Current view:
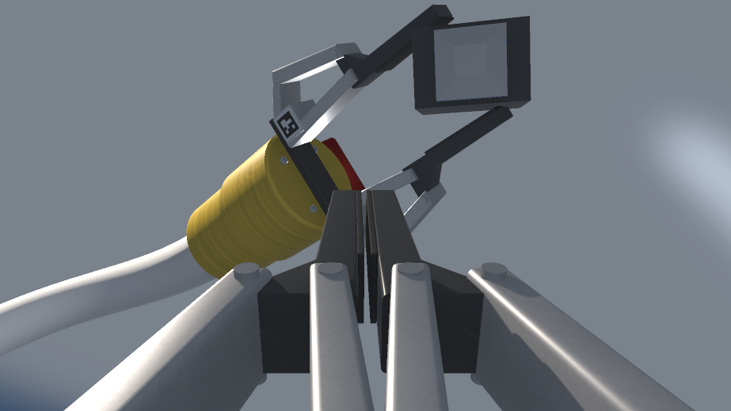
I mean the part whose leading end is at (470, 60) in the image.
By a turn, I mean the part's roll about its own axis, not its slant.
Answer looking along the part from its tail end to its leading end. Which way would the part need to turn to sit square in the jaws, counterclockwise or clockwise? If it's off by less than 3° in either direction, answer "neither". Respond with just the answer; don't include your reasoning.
clockwise

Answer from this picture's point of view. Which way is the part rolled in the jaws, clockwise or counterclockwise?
clockwise

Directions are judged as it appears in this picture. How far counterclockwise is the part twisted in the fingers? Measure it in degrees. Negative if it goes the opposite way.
-29
